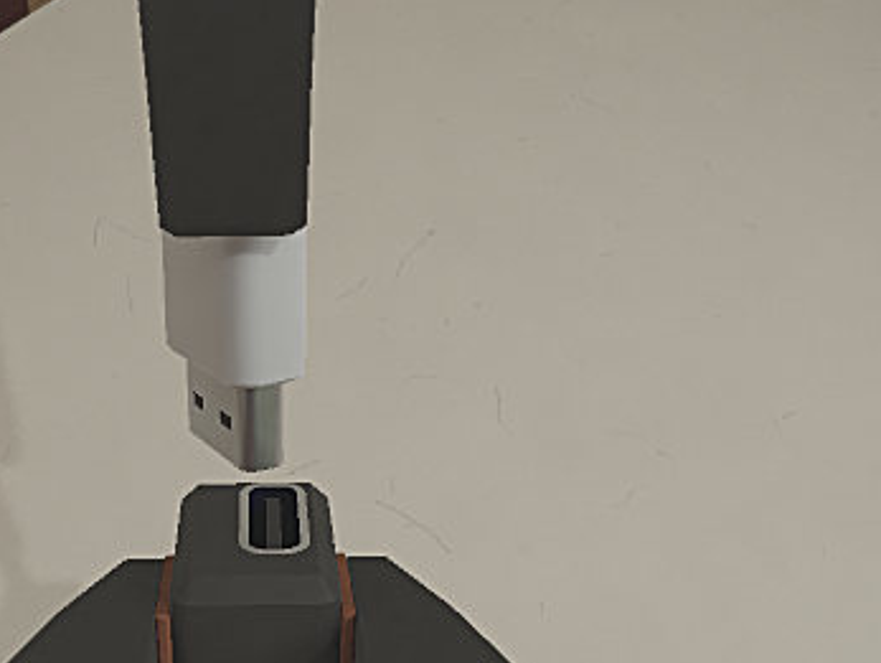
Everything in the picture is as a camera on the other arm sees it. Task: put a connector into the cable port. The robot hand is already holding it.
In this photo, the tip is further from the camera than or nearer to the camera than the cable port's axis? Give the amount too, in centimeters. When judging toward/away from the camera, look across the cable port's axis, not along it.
0.26 cm further

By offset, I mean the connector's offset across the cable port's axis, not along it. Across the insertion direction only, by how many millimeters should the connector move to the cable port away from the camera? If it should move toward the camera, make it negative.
-2.6 mm

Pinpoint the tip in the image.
[234, 446]

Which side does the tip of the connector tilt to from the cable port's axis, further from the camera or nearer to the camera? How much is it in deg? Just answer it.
0.8° nearer

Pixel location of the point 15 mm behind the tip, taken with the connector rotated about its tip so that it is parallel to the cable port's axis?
[232, 330]

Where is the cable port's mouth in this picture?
[273, 516]

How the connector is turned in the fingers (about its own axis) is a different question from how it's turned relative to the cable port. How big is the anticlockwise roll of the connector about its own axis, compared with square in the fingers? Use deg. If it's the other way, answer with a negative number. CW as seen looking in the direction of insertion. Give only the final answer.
27.5

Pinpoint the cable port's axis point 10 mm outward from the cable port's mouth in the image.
[273, 442]

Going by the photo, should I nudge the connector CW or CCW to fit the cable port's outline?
Nudge it 27.5° CW.

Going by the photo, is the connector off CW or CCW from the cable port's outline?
It's off 27.5° CCW.

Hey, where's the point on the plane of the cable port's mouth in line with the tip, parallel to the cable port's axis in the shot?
[236, 507]

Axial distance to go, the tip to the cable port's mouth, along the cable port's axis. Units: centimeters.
0.85 cm

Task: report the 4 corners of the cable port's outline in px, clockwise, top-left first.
[248, 486], [296, 486], [301, 549], [248, 550]

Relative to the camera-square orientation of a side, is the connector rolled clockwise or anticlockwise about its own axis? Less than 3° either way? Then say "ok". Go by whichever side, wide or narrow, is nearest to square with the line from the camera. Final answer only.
anticlockwise

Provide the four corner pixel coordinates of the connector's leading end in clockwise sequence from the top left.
[184, 428], [225, 420], [289, 465], [244, 475]
